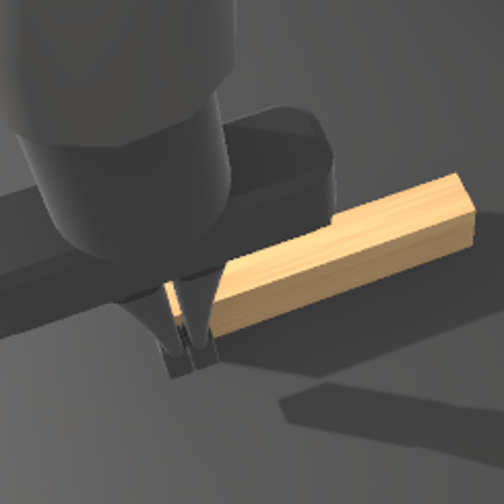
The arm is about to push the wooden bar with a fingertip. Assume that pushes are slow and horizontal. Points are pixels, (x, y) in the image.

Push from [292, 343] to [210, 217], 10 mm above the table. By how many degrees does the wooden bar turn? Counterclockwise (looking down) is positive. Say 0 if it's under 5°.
-41
